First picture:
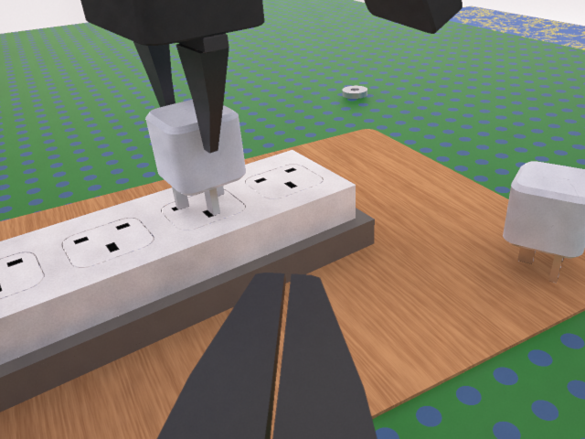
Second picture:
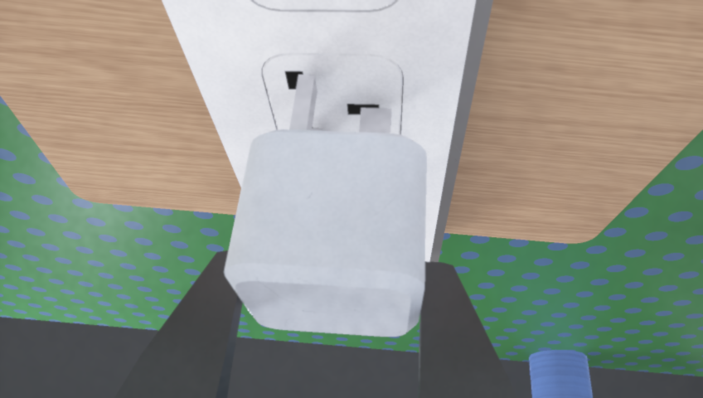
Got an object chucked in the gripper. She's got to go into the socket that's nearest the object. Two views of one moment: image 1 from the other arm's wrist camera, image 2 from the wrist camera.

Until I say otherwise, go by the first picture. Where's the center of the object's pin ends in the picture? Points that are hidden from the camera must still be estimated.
[208, 207]
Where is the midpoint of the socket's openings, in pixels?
[203, 208]
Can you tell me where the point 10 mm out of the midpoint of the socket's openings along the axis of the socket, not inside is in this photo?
[200, 192]
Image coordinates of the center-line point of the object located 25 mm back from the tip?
[200, 166]
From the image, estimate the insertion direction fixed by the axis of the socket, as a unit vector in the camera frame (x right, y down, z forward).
[0.05, 0.86, 0.51]
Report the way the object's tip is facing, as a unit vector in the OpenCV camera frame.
[0.07, 0.86, 0.50]
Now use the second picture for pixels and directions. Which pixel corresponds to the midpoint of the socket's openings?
[335, 109]
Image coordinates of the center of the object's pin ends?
[348, 110]
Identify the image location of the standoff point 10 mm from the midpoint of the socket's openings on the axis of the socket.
[332, 138]
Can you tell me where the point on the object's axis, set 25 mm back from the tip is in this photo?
[339, 191]
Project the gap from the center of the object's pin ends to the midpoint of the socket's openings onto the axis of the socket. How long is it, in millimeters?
1.7 mm
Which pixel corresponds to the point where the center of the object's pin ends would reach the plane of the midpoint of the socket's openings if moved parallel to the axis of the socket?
[348, 105]
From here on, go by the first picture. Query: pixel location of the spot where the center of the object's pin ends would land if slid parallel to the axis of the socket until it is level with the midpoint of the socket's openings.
[208, 209]
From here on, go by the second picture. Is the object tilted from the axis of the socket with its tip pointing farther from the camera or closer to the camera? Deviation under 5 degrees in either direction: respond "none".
none
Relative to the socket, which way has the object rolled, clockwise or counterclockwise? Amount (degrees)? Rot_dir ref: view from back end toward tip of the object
0 degrees
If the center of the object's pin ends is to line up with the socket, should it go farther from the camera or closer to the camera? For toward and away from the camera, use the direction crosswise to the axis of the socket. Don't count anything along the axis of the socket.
Farther
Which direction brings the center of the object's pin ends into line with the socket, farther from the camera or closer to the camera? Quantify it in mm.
1.9 mm farther
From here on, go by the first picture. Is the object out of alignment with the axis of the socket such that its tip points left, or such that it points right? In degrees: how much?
1 degree right
